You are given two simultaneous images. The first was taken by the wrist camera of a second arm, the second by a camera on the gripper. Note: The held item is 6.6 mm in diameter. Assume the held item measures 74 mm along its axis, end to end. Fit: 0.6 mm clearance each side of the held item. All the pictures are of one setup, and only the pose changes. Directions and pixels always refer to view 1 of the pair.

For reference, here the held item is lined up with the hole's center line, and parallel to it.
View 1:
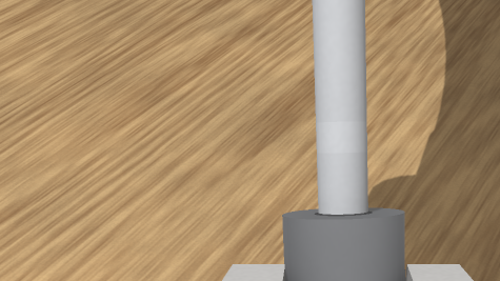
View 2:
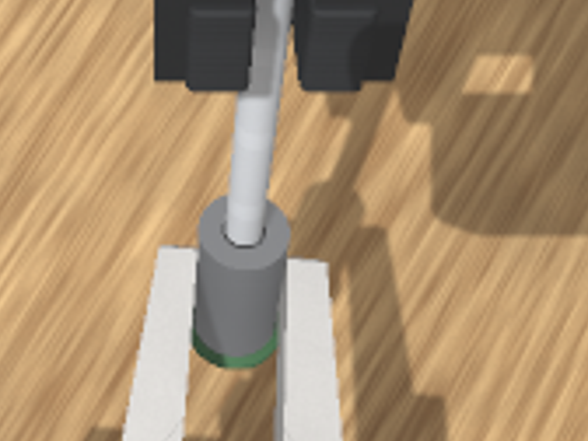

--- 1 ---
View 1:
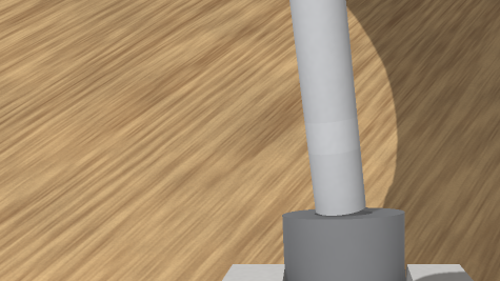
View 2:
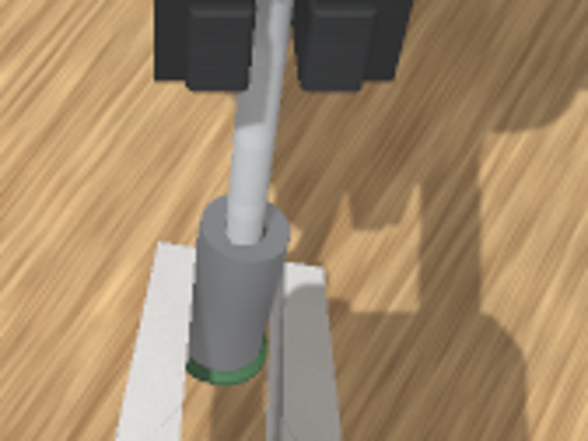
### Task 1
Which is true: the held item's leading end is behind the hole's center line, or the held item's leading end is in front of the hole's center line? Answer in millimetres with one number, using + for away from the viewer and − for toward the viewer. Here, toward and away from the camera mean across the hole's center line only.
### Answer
-1.5
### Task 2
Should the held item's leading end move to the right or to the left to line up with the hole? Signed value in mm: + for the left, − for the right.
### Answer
-0.3
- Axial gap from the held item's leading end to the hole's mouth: 0.8 mm
